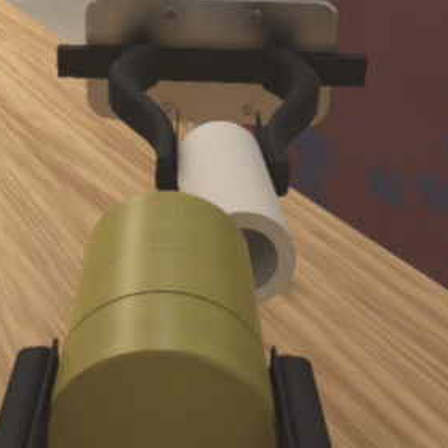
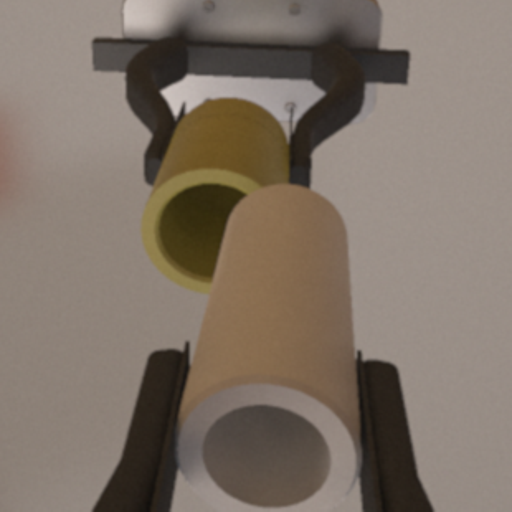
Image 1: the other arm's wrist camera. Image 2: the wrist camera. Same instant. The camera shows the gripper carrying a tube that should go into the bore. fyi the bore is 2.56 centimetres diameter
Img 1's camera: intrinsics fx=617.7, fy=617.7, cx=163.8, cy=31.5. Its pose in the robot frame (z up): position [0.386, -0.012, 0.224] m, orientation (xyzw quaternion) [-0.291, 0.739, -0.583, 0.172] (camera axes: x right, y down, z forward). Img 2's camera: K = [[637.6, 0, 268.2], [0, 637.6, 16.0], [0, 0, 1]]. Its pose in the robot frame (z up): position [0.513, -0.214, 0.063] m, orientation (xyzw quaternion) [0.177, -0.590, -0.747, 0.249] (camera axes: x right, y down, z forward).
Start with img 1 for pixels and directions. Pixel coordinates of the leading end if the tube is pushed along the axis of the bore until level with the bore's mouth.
(245, 298)
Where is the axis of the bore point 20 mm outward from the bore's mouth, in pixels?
(168, 205)
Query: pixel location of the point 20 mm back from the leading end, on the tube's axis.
(229, 212)
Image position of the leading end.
(240, 261)
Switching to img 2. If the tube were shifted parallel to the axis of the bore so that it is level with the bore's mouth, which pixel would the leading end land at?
(287, 206)
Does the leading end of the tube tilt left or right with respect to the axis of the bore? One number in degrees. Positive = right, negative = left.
2
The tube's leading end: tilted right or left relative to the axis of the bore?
right
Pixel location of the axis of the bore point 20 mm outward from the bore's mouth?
(200, 296)
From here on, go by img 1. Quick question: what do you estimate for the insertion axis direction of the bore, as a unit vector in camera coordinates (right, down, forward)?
[-0.02, 0.31, -0.95]
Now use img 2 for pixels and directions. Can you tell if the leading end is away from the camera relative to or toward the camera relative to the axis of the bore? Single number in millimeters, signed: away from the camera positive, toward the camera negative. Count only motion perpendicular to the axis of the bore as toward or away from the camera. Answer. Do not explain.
-10
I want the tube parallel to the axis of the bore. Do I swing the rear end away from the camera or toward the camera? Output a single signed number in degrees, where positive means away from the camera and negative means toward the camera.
2
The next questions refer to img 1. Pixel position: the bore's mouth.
(166, 262)
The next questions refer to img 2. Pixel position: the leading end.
(286, 239)
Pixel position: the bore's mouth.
(213, 234)
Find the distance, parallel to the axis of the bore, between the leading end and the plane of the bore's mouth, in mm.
12 mm
